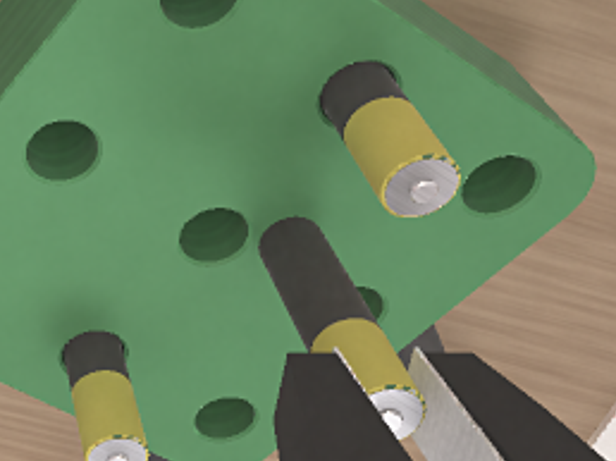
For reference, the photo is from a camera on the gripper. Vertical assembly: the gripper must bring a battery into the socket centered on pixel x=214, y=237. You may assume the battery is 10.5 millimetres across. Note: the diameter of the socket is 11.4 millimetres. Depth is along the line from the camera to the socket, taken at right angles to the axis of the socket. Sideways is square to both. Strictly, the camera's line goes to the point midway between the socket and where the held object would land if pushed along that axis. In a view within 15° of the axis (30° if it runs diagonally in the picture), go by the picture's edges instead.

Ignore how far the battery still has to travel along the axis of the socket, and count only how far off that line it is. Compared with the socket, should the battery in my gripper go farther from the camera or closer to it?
It should go closer to the camera.
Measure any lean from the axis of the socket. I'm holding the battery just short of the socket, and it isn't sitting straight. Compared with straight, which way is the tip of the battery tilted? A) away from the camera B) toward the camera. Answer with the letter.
A
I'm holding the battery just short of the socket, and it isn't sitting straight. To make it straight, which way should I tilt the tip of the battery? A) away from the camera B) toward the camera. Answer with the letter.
B
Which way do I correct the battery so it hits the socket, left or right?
left
